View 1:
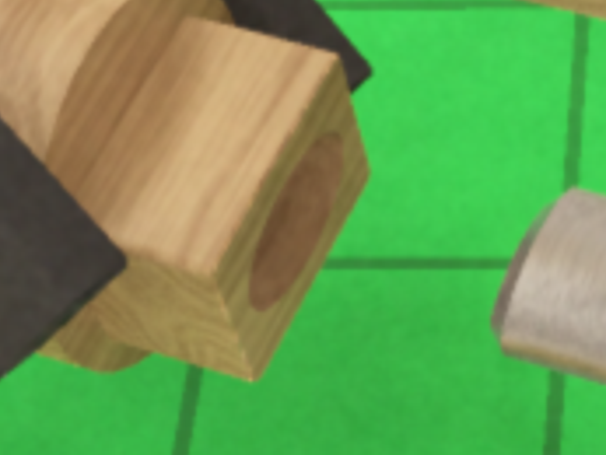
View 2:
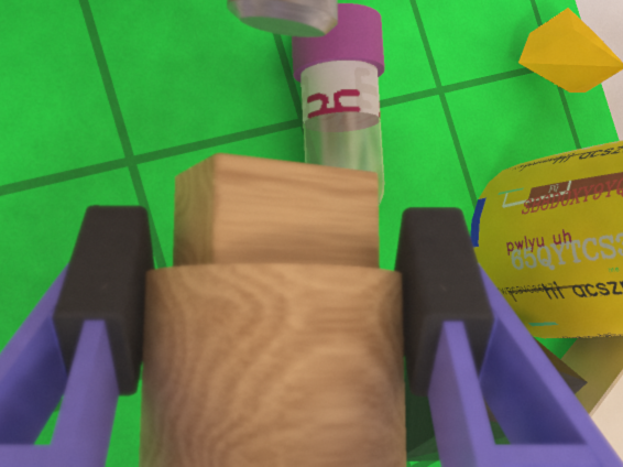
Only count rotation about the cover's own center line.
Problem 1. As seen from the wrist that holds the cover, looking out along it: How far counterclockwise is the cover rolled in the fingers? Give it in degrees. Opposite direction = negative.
-26
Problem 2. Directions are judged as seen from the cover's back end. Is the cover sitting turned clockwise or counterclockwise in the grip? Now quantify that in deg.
Clockwise, 26°
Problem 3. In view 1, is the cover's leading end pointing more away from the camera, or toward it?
Toward
